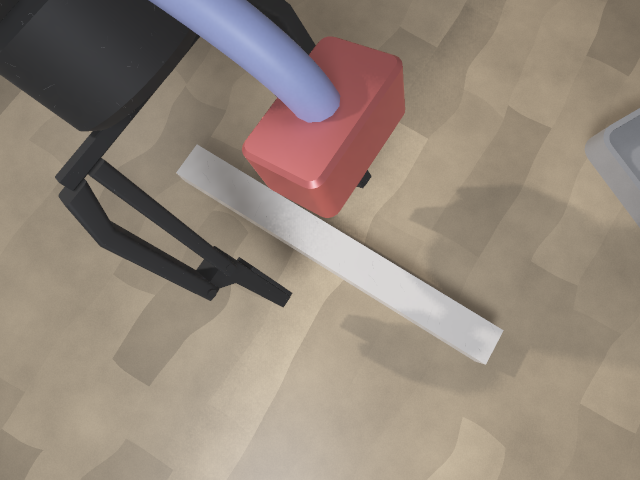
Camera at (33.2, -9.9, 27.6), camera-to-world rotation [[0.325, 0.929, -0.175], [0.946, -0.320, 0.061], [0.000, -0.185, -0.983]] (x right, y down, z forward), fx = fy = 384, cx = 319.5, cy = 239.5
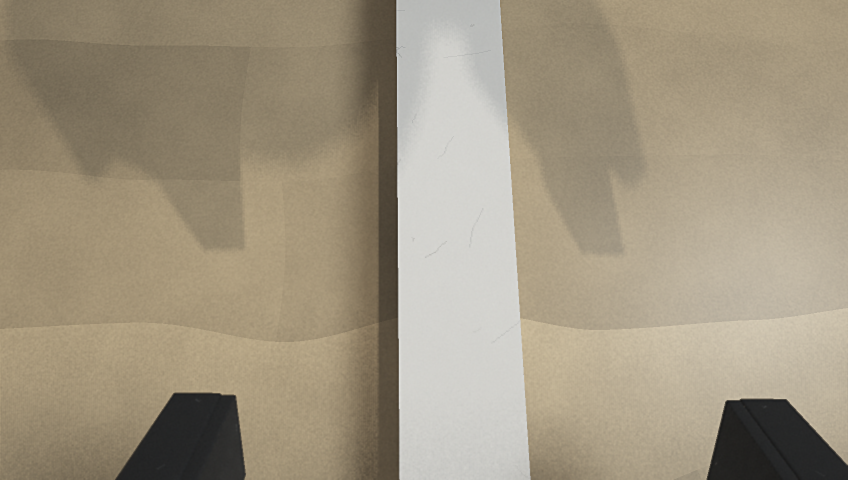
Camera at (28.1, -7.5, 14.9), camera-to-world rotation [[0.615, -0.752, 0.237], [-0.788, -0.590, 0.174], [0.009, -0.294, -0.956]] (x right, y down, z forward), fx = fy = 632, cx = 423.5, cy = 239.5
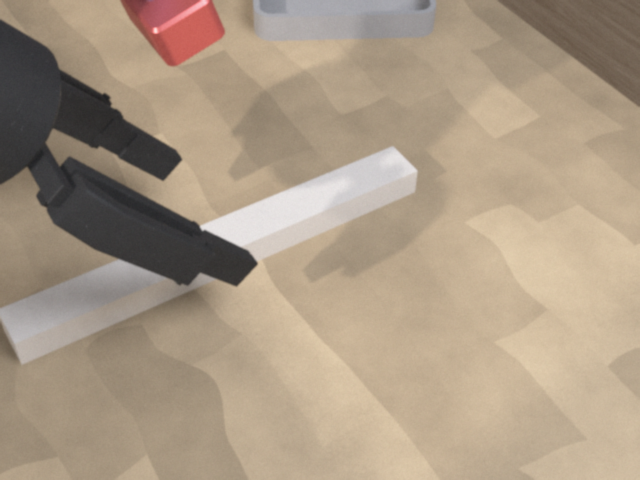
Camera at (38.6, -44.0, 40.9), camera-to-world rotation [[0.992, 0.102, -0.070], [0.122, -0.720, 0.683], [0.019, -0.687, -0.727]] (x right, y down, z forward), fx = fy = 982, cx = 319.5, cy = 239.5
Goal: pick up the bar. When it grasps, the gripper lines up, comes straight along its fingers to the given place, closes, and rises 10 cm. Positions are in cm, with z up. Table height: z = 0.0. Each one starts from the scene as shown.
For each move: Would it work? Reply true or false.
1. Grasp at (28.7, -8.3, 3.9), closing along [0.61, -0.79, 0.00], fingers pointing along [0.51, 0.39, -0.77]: false
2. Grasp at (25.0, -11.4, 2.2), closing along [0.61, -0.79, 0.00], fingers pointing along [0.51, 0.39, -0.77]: false
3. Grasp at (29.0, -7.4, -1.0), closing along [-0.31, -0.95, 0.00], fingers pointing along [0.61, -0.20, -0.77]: false
